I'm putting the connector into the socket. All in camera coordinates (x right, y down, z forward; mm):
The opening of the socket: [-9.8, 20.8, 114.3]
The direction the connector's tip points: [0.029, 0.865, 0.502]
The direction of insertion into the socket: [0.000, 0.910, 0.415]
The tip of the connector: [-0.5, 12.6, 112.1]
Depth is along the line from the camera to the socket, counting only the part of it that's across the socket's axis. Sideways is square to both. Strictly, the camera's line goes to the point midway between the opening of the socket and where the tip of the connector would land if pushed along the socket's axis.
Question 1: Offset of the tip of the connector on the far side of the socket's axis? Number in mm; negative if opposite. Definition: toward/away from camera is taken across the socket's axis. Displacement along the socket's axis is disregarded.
0.9

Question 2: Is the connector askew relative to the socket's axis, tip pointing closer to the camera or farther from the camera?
Farther

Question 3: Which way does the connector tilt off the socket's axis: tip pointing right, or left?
Right

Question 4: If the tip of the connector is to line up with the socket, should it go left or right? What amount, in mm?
Left, 9.3 mm
